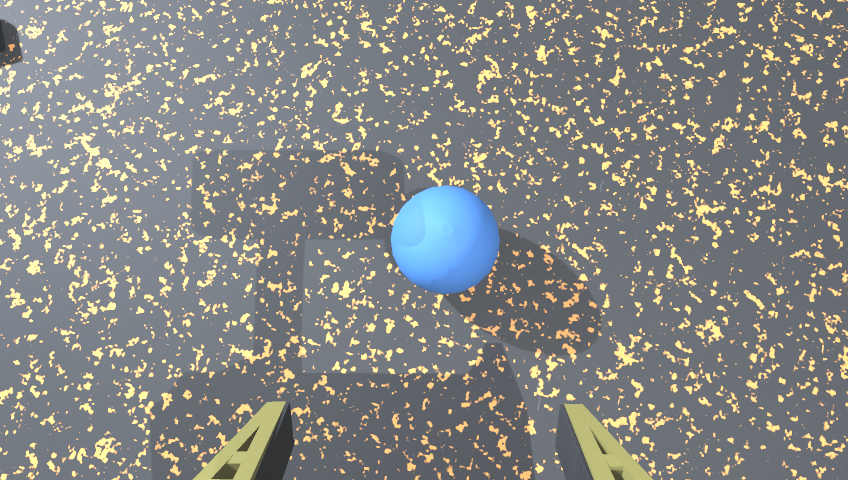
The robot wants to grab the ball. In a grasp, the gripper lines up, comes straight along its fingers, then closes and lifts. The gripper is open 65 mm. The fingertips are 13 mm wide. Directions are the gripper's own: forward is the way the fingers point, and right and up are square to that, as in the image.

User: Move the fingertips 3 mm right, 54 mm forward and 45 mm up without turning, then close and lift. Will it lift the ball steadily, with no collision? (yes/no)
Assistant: no
